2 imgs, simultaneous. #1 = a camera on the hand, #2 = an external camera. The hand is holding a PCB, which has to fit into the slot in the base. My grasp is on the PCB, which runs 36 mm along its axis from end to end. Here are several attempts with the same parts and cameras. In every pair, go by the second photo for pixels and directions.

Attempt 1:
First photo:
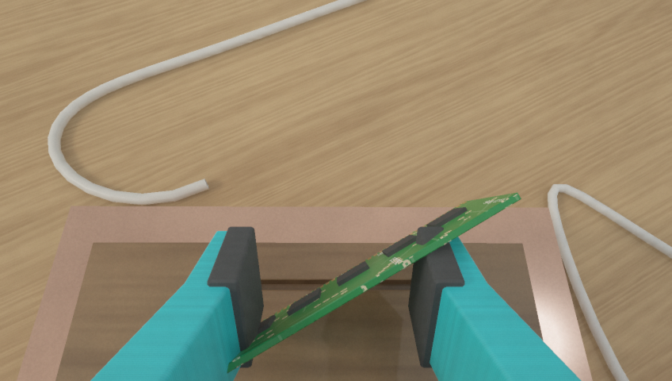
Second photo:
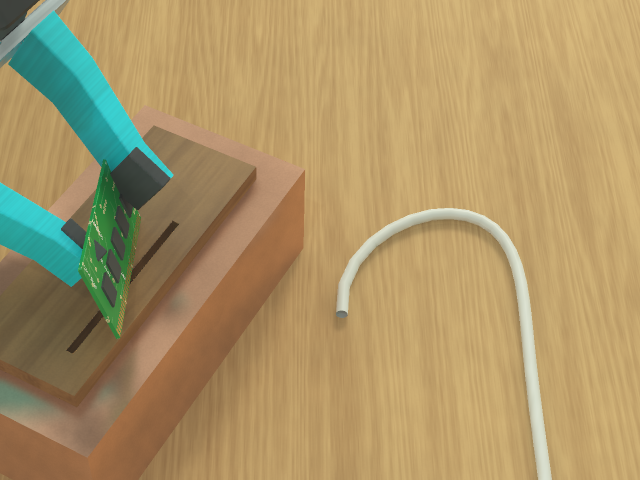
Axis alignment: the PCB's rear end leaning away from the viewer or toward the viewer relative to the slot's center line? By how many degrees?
Away, 15°

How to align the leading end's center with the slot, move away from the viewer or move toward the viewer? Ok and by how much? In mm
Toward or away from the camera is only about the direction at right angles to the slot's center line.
Away, 2 mm

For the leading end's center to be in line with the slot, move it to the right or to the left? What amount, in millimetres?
Left, 2 mm

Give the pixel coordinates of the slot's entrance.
[125, 284]

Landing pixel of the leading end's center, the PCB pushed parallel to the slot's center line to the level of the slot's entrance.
[131, 287]

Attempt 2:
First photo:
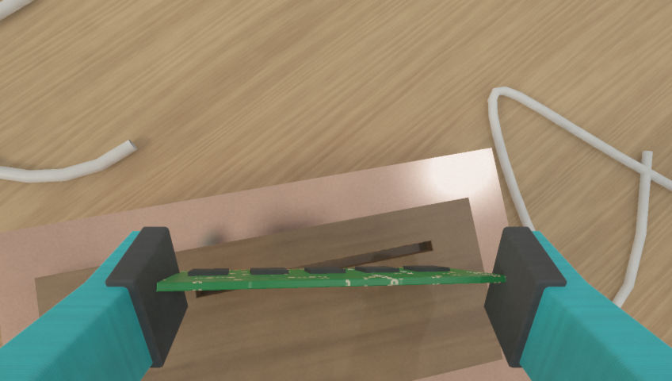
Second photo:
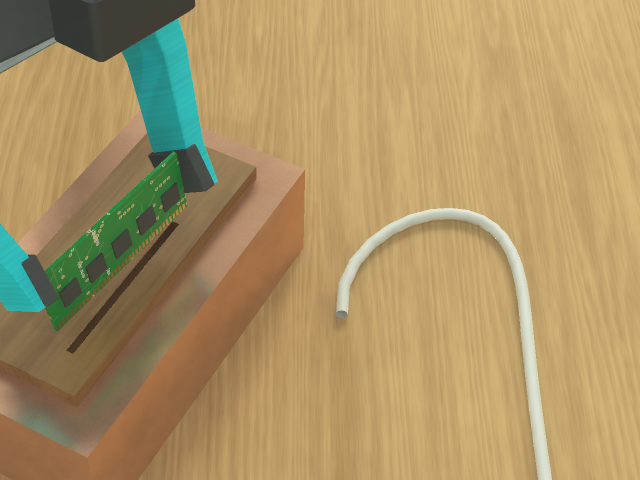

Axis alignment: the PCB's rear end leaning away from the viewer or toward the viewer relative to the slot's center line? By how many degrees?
Toward, 6°

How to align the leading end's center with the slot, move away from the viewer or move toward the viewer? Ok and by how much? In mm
0 mm

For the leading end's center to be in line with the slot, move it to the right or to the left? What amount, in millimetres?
0 mm

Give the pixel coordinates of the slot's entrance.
[125, 284]

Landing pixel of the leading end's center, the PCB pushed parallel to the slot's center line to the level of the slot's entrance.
[126, 283]

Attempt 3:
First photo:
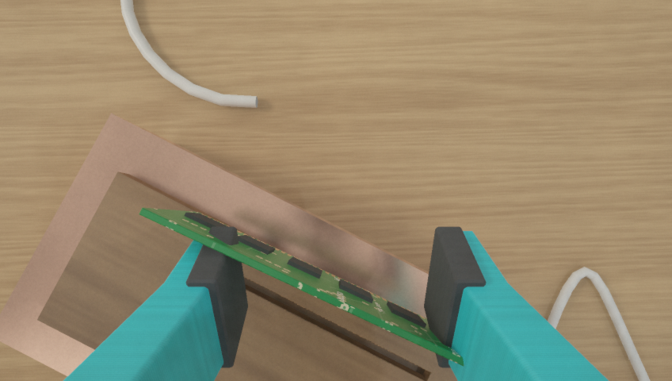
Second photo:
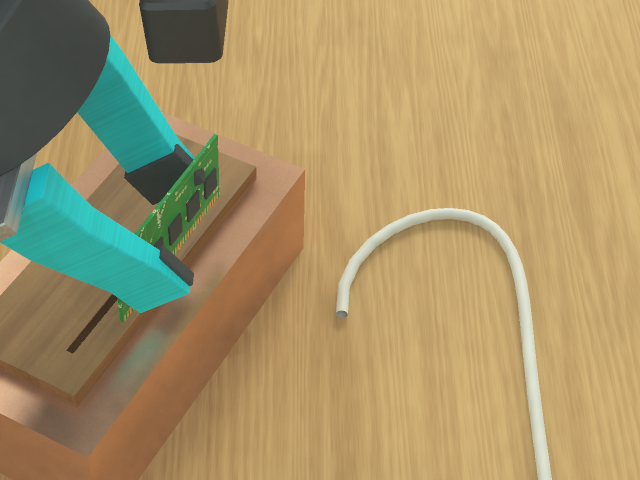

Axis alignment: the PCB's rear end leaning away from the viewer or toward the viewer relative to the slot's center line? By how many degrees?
Away, 1°

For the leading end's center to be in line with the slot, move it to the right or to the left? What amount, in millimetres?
Left, 20 mm

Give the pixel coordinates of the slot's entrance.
[125, 284]

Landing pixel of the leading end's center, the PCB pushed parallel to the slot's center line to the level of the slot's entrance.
[174, 279]

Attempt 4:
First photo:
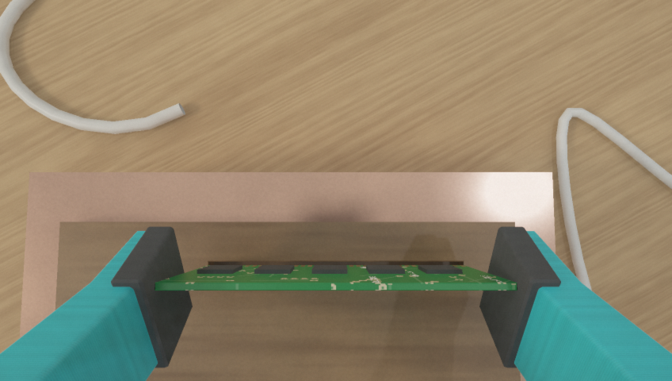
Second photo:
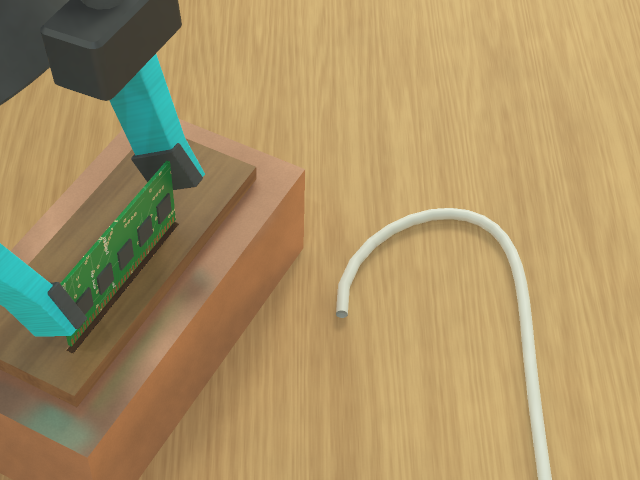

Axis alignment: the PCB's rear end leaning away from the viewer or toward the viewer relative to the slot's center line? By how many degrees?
0°

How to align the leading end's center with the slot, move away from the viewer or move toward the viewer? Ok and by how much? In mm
0 mm

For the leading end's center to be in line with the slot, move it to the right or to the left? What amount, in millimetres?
0 mm

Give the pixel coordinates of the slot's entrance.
[125, 284]

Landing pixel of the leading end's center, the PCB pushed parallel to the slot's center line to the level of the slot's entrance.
[125, 284]

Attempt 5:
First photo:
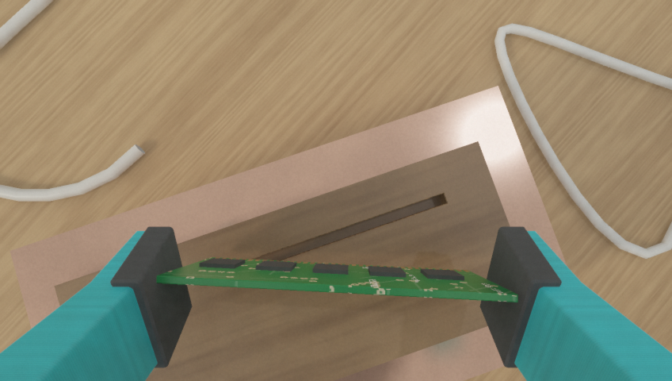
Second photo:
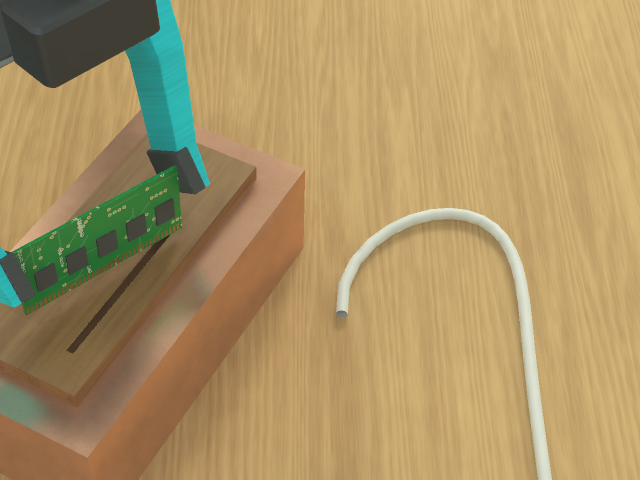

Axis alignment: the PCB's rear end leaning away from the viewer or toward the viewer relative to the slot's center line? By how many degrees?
Away, 2°

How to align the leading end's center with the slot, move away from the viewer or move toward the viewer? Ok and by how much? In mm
Toward, 5 mm

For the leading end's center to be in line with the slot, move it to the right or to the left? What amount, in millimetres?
Right, 7 mm

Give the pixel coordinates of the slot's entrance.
[125, 284]

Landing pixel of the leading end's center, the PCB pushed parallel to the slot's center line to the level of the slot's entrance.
[107, 277]
